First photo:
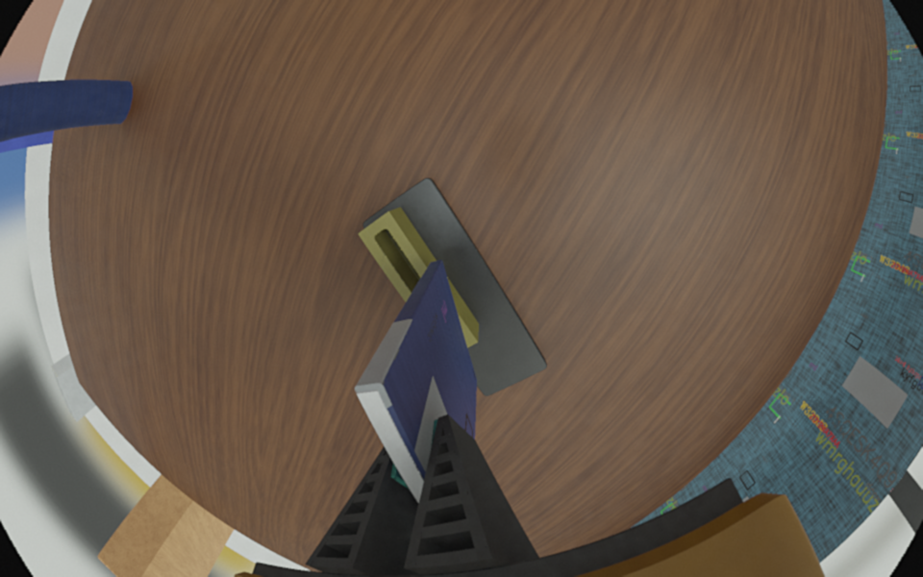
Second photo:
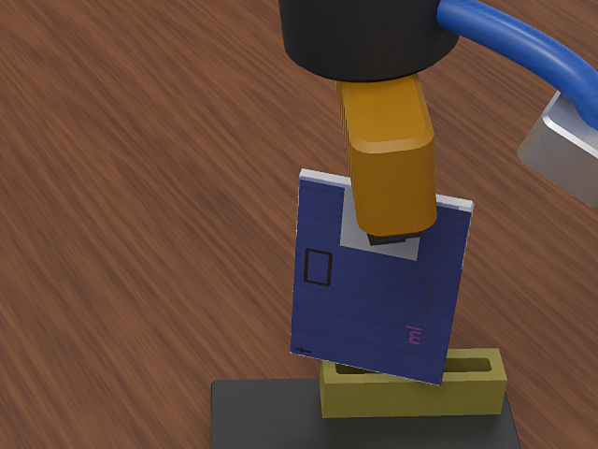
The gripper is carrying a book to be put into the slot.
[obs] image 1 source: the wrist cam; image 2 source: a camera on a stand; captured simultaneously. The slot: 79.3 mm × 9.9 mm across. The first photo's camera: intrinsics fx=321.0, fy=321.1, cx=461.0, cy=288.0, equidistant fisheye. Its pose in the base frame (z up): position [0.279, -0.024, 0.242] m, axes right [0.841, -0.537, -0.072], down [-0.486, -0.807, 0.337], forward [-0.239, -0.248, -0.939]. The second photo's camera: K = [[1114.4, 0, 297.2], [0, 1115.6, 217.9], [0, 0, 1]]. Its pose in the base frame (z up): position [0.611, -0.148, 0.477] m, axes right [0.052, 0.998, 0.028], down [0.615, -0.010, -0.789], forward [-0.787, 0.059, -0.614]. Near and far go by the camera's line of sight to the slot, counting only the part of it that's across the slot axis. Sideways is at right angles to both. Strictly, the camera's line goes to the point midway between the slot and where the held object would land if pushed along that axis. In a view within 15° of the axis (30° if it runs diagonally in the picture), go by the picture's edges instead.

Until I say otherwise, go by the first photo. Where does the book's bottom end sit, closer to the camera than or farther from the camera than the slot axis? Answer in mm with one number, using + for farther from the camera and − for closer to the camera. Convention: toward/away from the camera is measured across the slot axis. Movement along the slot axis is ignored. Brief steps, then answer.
The first photo: leading end at [455, 325], slot at [418, 289]
The second photo: leading end at [365, 365], slot at [413, 365]
Let g be the gap along the axis, d the offset away from the first photo's camera, and s the offset to the right in the first photo
s ≈ 26.1 mm
In the first photo it looks 7.2 mm out along the axis: 0.39 g + 0.9 d - 0.17 s = 7.2
In the second photo it looks -3.5 mm out along the axis: 0.71 g + 0.45 d - 0.54 s = -3.5
Solving: g = 9.3 mm, d = 8.9 mm
Answer: 8.9
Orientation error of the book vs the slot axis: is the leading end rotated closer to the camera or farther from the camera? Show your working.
Leading end at [455, 325]
50 mm back along its center line: [446, 375]
If it were straight, that would be at [444, 377]
The difference has a component of 2.7 px closer to the camera
At about 1.93 px/mm, that's 2.7 / 1.93 = 1.4 mm
Its rear end leans asin(1.4 / 50) = 2° that way, so its leading end points farther from the camera
Answer: farther
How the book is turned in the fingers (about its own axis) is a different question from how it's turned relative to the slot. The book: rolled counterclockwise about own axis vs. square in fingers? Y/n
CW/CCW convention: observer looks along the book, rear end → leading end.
no
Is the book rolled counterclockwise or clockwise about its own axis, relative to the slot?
clockwise
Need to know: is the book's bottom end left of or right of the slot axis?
right
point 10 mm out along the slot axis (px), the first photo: [415, 296]
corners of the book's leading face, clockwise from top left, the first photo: [431, 262], [440, 260], [475, 379], [467, 380]
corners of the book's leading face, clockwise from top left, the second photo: [293, 346], [441, 378], [439, 385], [290, 353]
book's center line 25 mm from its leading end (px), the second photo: [369, 329]
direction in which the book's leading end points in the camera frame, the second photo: [-0.04, 0.77, 0.63]
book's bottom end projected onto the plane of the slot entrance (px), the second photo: [364, 379]
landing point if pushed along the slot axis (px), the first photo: [456, 318]
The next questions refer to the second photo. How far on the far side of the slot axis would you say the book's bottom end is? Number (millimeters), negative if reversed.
-13.9
